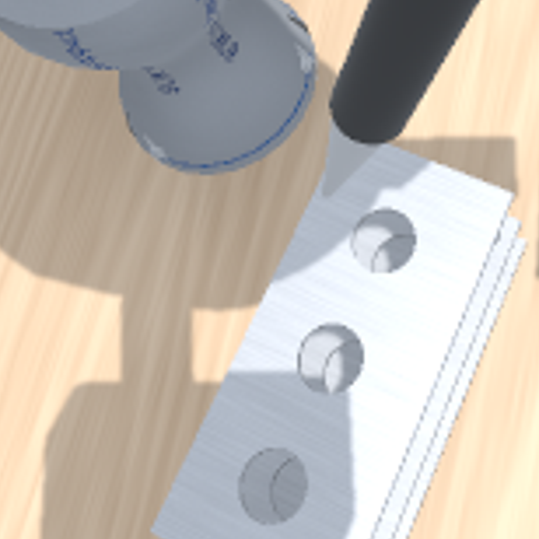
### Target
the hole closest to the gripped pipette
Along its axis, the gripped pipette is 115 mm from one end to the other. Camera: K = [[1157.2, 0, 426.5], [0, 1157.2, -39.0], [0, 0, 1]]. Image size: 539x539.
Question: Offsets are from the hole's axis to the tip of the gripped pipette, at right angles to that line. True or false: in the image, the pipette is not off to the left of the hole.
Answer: False
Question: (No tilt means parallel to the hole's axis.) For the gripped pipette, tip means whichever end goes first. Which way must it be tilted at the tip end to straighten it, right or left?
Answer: right
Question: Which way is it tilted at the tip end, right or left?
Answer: left
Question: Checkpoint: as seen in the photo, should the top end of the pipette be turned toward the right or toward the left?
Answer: left
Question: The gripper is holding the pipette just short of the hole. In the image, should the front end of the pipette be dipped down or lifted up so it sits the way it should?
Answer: up
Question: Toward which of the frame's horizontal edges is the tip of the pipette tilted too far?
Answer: Toward the bottom edge
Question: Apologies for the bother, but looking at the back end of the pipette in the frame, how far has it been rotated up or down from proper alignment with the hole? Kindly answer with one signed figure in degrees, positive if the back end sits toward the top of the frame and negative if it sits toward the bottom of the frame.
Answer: +2°
